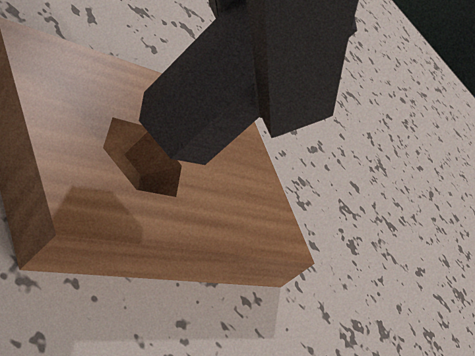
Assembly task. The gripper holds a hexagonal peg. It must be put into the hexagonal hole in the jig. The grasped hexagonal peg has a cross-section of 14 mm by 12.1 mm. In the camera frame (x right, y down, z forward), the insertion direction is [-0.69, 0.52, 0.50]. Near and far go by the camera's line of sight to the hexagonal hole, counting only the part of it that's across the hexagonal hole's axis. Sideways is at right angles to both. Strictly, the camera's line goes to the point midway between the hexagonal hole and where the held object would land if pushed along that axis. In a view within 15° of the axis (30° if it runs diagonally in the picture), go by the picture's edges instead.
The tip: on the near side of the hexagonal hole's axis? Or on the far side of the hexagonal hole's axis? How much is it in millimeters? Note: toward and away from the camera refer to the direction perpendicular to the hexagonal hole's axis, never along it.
4.0 mm to the near side

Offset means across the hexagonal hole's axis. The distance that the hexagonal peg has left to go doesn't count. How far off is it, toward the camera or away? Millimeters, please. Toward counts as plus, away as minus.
+4.0 mm

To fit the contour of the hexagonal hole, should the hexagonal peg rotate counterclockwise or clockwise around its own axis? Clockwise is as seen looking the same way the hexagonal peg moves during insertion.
Clockwise

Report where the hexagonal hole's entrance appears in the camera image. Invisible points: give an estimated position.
(144, 157)

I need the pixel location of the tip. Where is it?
(174, 128)

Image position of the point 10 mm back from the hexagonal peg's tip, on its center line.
(218, 87)

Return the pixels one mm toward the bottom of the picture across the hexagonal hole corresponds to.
6.4

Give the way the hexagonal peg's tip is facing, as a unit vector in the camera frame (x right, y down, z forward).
[-0.69, 0.52, 0.50]

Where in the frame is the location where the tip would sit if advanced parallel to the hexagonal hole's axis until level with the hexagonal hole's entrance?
(134, 167)

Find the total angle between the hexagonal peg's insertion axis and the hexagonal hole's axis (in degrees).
0
